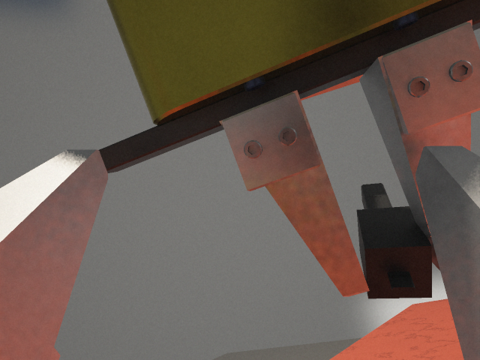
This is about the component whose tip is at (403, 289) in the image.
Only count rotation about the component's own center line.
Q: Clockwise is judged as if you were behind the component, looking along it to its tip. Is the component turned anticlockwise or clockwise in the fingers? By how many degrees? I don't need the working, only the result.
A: 13° anticlockwise
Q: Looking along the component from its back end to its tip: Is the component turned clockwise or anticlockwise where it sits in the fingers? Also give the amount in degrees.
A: 13° anticlockwise
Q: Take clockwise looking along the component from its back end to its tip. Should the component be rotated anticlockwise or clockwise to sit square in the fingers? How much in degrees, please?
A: 13° clockwise
